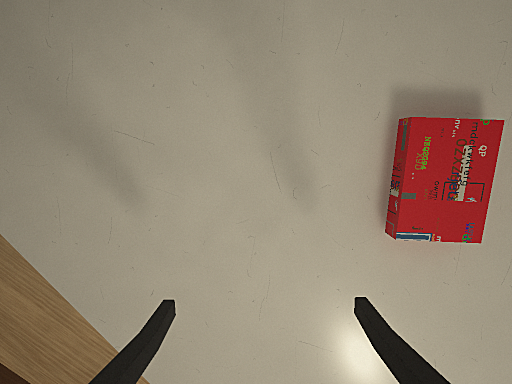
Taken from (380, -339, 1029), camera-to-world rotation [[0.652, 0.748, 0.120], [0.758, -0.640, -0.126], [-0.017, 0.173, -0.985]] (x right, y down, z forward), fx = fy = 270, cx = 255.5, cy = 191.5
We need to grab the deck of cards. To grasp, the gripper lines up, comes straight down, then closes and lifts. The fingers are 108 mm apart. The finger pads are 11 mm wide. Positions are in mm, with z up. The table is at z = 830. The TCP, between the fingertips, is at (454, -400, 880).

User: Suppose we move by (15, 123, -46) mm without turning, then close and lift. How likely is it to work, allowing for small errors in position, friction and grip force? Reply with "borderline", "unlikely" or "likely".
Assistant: likely

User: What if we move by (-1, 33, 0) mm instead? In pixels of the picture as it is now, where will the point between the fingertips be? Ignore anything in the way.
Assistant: (305, 272)

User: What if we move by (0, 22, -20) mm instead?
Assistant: (288, 270)
